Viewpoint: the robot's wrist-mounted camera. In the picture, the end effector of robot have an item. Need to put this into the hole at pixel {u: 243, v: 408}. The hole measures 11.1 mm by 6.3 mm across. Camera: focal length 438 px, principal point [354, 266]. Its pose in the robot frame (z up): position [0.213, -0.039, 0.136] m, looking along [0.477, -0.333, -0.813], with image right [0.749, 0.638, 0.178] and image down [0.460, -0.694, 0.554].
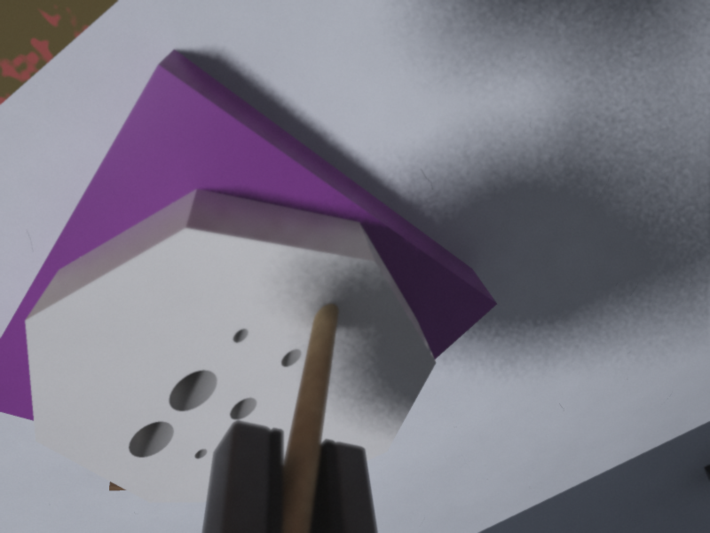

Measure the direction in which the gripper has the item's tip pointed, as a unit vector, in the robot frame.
[0.20, 0.11, -0.97]
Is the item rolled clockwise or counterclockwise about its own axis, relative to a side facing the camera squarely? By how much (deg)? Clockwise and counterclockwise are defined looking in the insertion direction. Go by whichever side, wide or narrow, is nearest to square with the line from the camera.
clockwise, 20 degrees
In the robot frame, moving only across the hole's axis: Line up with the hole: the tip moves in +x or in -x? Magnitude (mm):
+x, 1 mm
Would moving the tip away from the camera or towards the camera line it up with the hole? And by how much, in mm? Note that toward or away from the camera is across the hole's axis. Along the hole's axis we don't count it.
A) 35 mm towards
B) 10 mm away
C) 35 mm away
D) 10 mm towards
C
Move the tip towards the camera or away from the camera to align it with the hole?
away
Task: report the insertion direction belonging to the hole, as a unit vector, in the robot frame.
[0.00, 0.00, -1.00]
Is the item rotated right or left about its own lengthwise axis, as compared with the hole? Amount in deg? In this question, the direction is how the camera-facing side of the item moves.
left, 10 degrees
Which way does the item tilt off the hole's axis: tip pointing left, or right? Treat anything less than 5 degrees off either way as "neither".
right
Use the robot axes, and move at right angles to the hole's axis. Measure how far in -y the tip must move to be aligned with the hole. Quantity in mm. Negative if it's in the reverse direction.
43
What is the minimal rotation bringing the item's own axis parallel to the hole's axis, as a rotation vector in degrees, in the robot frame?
[-6, 12, 0]
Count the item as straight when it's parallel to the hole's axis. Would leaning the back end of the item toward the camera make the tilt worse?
Yes
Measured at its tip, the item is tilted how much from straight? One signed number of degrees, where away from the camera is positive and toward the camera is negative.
+2°
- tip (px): [325, 317]
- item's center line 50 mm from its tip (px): [295, 496]
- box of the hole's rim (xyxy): [229, 397, 256, 419]
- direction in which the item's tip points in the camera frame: [0.05, -0.52, 0.85]
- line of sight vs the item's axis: 39 degrees
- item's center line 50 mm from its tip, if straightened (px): [360, 499]
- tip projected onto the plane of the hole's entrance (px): [325, 315]
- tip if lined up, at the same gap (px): [243, 411]
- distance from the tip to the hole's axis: 43 mm
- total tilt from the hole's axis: 13 degrees
